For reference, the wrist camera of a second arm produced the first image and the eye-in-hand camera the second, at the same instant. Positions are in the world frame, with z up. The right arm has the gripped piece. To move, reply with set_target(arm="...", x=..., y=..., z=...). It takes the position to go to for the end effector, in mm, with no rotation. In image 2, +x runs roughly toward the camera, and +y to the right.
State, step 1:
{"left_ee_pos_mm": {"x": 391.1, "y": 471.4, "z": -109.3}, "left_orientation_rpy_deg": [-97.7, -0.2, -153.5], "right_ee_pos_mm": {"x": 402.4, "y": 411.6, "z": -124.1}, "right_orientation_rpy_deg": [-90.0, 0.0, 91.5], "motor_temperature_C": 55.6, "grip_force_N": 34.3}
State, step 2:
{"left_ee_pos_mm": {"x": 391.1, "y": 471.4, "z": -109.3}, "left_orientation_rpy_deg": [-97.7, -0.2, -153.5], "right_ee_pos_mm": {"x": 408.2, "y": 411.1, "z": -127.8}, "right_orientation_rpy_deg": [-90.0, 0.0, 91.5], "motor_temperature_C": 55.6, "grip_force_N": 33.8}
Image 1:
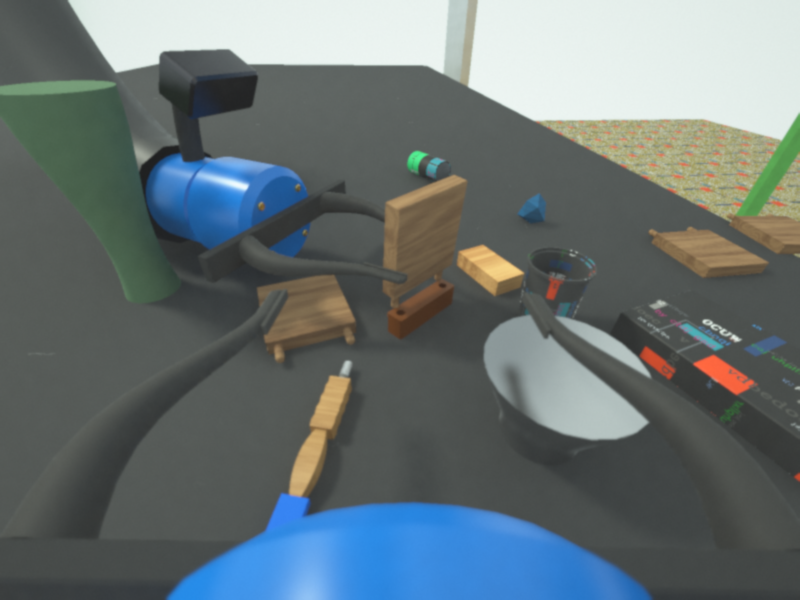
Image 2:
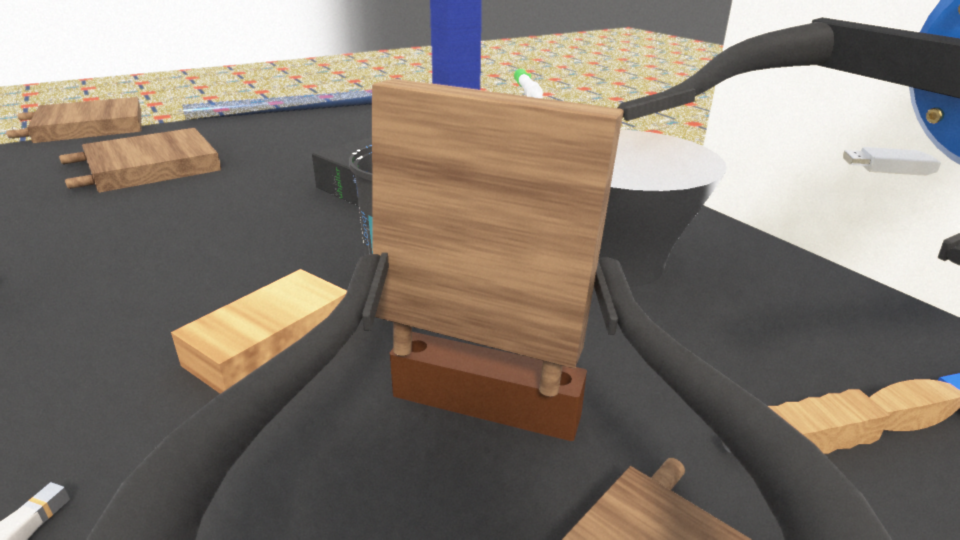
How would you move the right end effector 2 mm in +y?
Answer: set_target(arm="right", x=408.2, y=413.1, z=-127.8)

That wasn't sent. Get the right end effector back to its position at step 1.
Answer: set_target(arm="right", x=402.4, y=411.6, z=-124.1)

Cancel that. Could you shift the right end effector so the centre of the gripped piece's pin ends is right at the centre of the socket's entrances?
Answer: set_target(arm="right", x=403.0, y=414.4, z=-128.7)
